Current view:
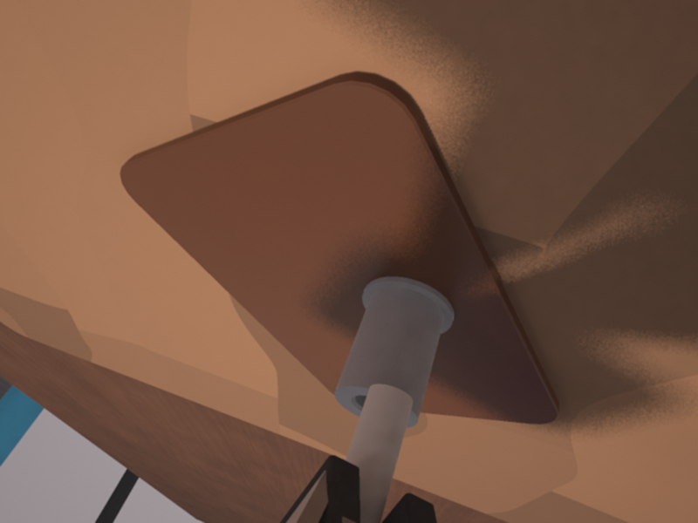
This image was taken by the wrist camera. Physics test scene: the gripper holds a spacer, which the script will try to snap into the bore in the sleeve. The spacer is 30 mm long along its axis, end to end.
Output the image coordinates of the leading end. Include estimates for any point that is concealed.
(391, 395)

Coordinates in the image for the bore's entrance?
(375, 408)

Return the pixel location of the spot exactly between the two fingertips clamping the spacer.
(352, 517)

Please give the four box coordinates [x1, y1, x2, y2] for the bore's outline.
[354, 397, 396, 418]

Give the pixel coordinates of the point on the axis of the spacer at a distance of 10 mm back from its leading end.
(374, 449)

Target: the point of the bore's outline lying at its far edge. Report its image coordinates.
(373, 415)

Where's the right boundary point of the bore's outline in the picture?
(396, 415)

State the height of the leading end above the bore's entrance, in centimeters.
0.13

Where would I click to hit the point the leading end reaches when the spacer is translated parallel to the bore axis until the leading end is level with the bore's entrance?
(393, 388)

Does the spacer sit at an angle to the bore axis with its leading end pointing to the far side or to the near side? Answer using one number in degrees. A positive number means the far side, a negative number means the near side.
0.0

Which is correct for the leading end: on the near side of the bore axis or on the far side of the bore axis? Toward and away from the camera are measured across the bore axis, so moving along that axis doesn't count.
near side

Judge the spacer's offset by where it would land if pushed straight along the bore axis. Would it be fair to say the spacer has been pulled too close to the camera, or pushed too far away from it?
pulled
